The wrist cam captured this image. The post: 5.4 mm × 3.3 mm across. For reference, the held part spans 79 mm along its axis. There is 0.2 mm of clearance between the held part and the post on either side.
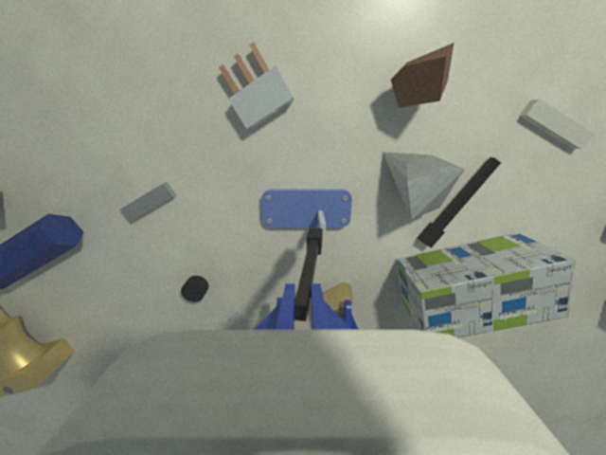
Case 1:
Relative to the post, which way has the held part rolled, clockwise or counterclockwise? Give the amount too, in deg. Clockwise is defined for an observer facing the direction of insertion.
0 degrees
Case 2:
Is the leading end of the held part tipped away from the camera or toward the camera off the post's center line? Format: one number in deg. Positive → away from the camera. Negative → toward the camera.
+1
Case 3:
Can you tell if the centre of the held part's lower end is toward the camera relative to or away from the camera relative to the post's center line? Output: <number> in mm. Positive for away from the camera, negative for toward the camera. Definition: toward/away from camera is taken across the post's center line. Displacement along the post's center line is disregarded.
+4.0
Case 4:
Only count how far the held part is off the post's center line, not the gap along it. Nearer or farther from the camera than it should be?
farther
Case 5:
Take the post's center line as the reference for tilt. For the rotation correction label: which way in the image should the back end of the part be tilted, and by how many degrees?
Right, 7°
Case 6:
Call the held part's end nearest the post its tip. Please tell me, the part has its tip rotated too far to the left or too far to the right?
Too far to the right.
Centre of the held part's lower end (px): (315, 235)
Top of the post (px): (323, 227)
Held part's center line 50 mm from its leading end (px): (308, 274)
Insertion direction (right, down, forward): [0.00, -0.35, 0.94]
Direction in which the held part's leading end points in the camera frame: [0.12, -0.34, 0.93]
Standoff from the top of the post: 2.5 mm
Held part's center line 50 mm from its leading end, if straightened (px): (320, 274)
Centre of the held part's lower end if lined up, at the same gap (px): (323, 228)
